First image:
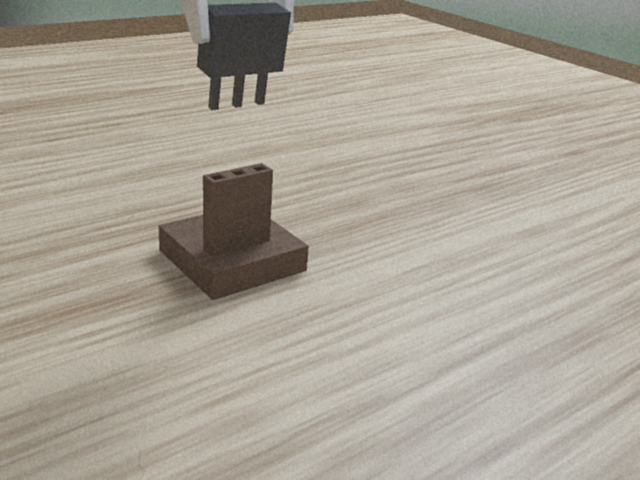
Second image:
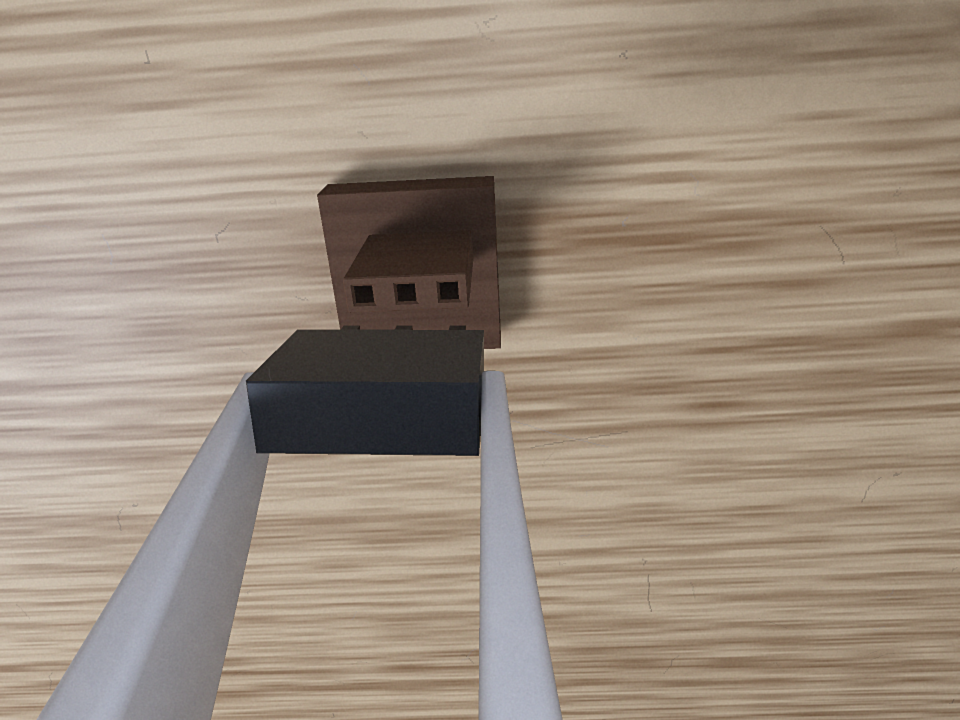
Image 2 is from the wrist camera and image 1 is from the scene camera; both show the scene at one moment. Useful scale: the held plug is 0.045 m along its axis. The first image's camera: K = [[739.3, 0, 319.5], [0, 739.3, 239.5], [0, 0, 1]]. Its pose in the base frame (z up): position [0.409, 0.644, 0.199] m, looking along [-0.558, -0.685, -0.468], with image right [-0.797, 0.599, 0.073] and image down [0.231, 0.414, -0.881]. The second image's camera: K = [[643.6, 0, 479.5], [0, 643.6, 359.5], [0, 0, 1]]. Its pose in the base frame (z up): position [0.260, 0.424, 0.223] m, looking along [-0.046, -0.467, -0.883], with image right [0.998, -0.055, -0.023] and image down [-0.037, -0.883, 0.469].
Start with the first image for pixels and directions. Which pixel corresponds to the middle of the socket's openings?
(238,172)
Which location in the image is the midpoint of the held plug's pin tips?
(236,105)
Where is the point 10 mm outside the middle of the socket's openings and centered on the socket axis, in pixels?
(239,153)
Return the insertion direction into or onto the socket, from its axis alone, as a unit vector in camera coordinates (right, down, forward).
[-0.07, 0.88, 0.47]
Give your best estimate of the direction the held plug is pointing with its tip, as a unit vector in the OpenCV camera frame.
[-0.16, 0.82, 0.55]
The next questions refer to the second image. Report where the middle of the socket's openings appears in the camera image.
(406,293)
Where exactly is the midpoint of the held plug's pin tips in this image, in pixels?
(405,333)
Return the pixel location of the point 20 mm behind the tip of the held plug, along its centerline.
(390,364)
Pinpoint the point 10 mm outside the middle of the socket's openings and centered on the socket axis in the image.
(401,307)
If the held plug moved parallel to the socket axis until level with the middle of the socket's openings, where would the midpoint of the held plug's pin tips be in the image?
(421,277)
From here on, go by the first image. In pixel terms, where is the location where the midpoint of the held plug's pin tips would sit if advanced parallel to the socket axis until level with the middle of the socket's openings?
(235,177)
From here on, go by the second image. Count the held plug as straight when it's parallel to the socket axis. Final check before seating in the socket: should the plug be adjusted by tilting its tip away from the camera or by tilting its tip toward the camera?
It should be adjusted by tilting its tip 7° toward the camera.
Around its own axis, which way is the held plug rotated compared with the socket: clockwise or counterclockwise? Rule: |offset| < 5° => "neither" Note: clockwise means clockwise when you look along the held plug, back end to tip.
neither
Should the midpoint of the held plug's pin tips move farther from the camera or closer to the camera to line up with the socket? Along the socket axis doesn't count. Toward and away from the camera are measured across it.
farther
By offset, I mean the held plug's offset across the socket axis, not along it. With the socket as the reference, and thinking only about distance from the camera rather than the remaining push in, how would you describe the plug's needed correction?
Further from the camera
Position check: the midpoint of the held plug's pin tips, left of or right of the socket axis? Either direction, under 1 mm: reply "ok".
right
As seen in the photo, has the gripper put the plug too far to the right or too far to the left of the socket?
It has put it too far to the right.
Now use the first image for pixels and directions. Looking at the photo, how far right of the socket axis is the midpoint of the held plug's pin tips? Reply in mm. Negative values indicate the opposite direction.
-2
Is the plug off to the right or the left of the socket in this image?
The left
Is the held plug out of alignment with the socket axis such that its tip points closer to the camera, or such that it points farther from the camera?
farther
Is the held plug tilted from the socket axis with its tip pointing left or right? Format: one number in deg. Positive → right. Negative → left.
-4
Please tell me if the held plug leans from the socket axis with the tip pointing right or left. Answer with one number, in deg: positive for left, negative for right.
4
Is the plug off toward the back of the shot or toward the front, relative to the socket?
Toward the front
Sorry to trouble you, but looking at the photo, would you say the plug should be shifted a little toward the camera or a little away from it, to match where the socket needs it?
away
